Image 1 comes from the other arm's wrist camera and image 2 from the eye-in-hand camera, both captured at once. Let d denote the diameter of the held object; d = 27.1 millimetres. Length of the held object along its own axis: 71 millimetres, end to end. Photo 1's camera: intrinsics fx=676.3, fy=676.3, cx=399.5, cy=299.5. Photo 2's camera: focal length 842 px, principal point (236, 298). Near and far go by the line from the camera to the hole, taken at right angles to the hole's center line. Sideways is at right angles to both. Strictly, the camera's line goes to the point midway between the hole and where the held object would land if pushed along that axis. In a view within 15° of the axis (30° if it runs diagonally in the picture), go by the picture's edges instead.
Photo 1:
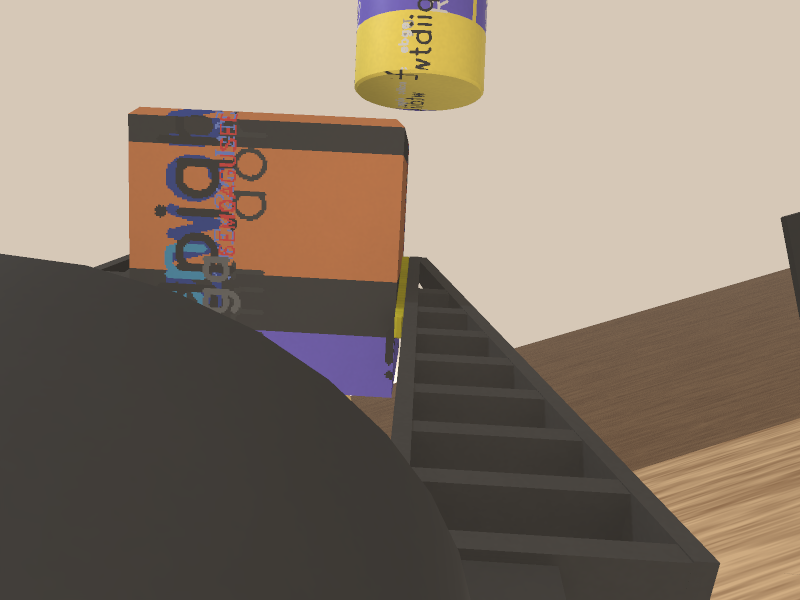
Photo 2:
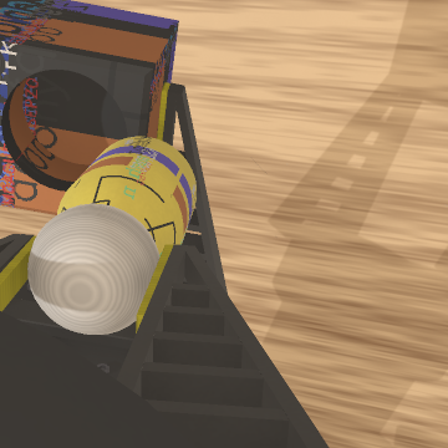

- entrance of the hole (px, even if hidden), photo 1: (319, 126)
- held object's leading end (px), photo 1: (418, 93)
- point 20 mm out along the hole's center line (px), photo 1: (322, 33)
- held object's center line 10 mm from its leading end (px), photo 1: (420, 46)
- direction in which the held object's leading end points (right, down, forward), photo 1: [-0.04, 1.00, 0.00]
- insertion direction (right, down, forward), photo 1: [-0.05, 0.99, 0.15]
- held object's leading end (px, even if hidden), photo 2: (143, 189)
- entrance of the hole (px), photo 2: (64, 133)
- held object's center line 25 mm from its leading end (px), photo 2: (126, 218)
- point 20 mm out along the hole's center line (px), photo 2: (44, 161)
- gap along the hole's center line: 7 mm
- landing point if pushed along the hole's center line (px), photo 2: (147, 179)
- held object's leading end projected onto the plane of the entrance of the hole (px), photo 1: (416, 127)
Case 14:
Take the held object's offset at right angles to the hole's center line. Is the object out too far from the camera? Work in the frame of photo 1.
No
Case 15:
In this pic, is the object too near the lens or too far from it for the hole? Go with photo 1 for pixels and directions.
Too near
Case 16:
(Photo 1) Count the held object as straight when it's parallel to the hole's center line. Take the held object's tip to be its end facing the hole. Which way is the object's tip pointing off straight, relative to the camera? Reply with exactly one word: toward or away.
toward
